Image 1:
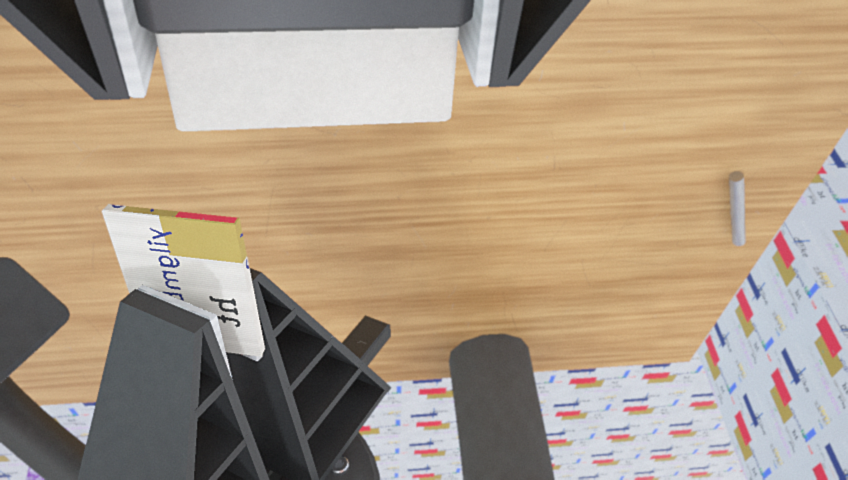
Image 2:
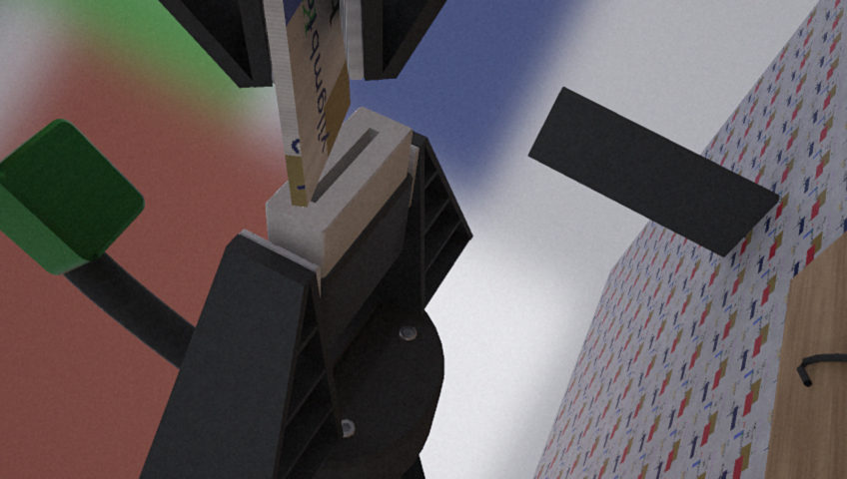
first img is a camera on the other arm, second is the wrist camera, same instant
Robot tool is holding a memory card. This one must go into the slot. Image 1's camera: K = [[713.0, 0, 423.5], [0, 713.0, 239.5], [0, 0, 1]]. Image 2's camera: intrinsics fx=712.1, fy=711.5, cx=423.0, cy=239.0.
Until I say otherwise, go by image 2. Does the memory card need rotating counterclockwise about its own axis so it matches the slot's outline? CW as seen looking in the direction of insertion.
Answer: no
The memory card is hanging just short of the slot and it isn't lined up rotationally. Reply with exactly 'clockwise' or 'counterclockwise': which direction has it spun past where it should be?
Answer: counterclockwise
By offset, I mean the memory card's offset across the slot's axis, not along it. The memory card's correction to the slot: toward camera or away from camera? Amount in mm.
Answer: Away from camera, 28.0 mm.
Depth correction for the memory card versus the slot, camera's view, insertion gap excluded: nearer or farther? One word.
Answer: farther
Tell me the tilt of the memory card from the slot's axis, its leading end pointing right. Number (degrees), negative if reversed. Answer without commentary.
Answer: 5
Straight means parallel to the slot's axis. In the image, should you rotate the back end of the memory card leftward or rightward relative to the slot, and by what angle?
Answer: Rightward, 5°
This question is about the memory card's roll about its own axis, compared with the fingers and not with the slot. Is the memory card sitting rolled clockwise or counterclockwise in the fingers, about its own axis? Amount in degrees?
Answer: 18 degrees clockwise
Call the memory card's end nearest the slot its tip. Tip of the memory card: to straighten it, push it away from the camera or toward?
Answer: Away
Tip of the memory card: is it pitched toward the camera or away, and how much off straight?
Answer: Toward, 5°
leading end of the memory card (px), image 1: (170, 213)
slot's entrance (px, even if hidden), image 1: (315, 99)
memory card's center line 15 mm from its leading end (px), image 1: (187, 280)
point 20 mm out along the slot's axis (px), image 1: (322, 210)
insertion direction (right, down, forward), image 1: [0.05, -0.72, -0.69]
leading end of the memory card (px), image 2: (323, 151)
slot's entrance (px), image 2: (343, 163)
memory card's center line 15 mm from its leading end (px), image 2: (315, 57)
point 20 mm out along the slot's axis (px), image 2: (347, 81)
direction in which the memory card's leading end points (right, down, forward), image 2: [-0.03, 0.71, 0.70]
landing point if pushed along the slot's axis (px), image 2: (322, 275)
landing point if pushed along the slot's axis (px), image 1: (130, 60)
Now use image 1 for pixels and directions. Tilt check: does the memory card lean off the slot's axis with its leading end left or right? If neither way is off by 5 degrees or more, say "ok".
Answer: ok
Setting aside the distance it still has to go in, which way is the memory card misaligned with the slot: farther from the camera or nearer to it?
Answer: Farther
